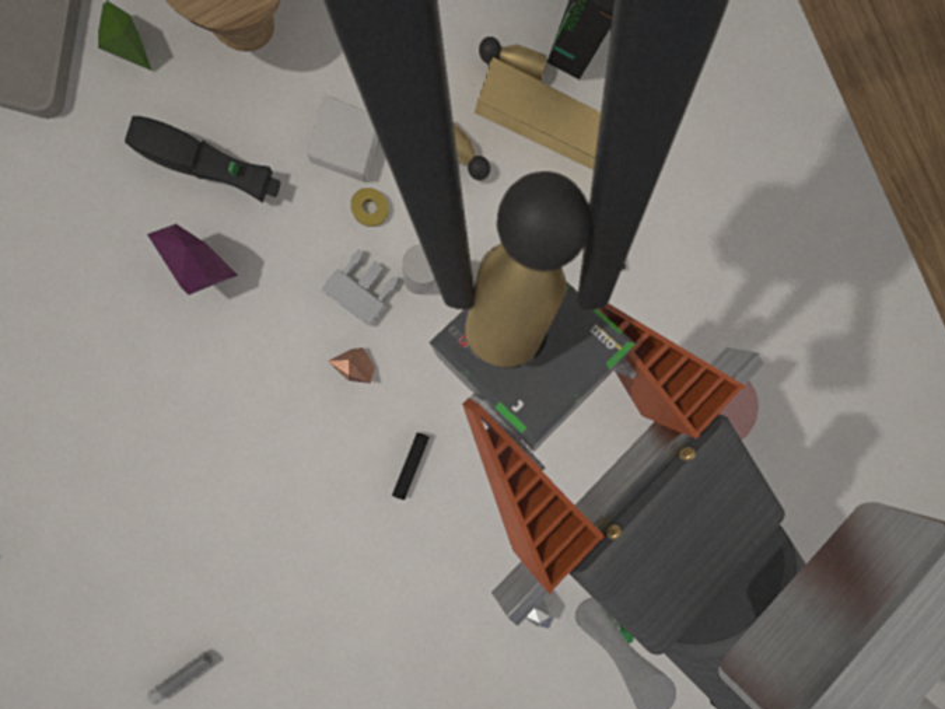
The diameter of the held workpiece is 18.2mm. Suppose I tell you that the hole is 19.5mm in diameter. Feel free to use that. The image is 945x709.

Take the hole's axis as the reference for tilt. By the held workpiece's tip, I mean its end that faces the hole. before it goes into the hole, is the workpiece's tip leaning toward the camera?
yes
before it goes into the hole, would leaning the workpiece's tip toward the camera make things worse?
yes
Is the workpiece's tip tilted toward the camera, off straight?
Yes.
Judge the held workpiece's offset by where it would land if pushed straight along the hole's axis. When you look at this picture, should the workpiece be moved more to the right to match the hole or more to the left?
right
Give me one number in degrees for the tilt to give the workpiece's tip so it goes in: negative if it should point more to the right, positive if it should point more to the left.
-14°
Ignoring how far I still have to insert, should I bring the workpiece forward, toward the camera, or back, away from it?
I should bring it back.
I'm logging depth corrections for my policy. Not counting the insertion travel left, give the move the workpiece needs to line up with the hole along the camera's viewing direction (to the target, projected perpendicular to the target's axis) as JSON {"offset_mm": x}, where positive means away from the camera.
{"offset_mm": 3.9}
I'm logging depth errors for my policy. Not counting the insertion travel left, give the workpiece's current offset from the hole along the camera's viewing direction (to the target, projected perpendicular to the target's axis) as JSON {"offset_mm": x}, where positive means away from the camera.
{"offset_mm": -3.9}
